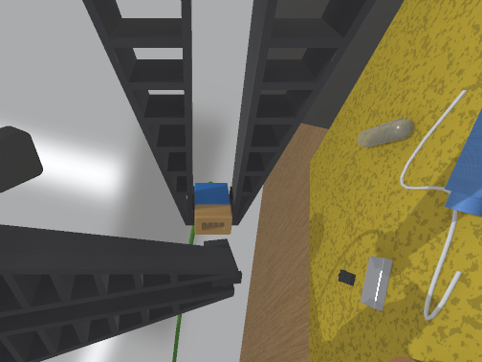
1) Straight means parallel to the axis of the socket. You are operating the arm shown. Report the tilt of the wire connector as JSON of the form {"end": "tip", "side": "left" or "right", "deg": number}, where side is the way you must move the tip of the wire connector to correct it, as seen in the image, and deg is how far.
{"end": "tip", "side": "right", "deg": 9}

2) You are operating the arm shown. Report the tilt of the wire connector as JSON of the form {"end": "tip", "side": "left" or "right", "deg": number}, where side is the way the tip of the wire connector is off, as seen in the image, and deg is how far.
{"end": "tip", "side": "left", "deg": 9}

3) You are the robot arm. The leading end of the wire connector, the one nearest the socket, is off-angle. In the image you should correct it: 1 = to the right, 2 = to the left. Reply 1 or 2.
1

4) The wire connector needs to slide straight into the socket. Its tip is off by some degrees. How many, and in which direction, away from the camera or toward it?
4 degrees, away from the camera.
